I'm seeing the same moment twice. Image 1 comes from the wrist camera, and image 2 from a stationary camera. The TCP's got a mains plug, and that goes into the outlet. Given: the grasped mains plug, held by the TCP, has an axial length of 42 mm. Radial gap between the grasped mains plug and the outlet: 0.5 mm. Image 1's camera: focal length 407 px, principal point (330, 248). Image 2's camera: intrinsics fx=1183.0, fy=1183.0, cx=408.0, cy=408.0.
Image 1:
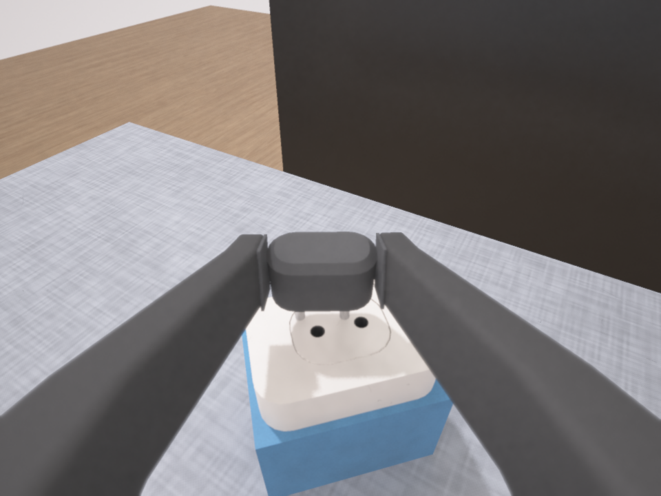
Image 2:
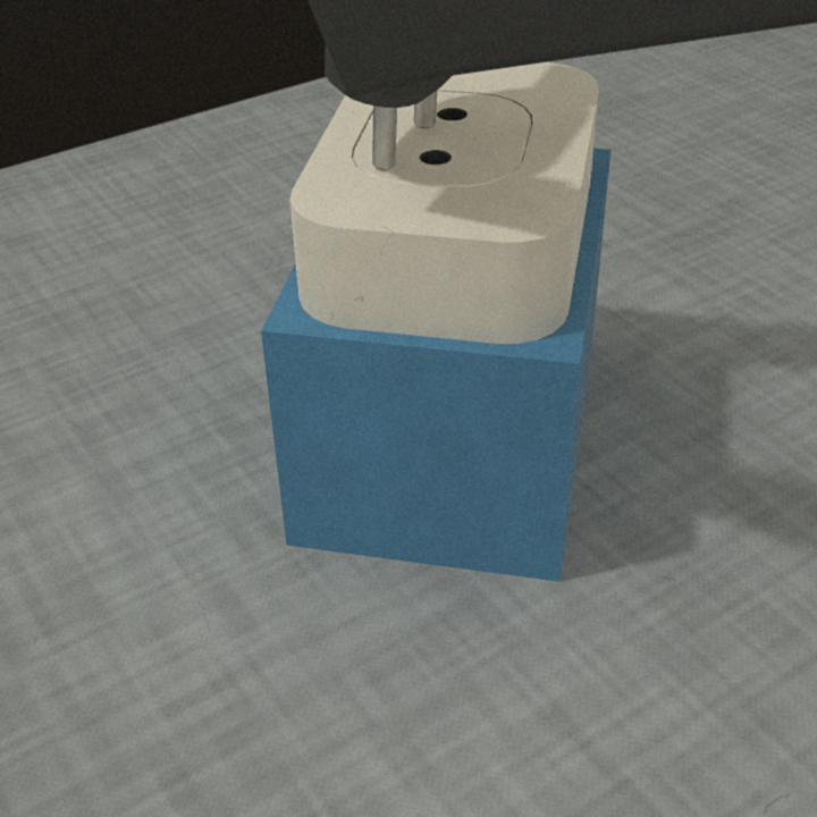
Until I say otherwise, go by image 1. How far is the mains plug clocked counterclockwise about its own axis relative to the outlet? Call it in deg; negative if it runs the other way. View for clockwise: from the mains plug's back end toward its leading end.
-13.1
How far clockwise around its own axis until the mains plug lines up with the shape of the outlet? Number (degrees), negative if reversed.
-13.1
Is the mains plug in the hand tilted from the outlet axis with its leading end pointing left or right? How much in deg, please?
Left, 0.5 deg
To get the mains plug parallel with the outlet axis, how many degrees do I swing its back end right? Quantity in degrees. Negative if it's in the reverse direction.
-0.5
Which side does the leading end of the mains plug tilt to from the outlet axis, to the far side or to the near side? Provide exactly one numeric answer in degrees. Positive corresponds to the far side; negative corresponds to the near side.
3.6
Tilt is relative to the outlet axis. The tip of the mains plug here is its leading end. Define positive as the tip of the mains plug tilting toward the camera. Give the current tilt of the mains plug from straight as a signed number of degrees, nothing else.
-3.6
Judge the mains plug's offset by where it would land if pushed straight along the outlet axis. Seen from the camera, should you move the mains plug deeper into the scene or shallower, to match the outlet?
Shallower
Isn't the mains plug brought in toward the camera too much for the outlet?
No
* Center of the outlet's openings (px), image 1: (339, 326)
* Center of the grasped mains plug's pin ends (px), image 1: (322, 316)
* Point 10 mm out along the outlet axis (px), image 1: (340, 311)
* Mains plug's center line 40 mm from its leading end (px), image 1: (322, 251)
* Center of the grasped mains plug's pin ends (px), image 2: (404, 144)
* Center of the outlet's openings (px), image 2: (444, 135)
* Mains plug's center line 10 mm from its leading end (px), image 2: (406, 96)
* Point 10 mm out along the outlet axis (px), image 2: (444, 87)
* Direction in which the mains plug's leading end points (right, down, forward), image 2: [-0.04, 0.76, 0.65]
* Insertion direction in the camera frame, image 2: [0.02, 0.78, 0.63]
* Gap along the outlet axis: 0 mm
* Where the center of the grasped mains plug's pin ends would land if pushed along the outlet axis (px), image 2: (404, 146)
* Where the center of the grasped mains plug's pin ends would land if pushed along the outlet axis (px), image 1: (322, 317)
